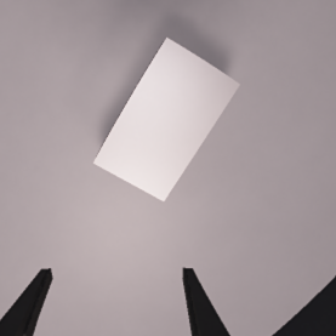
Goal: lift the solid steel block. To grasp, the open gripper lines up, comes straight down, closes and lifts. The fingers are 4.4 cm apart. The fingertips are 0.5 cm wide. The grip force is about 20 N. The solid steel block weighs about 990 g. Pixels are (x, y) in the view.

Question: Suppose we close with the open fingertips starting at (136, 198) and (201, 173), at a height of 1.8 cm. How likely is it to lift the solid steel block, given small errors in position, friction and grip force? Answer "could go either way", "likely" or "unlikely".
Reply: unlikely
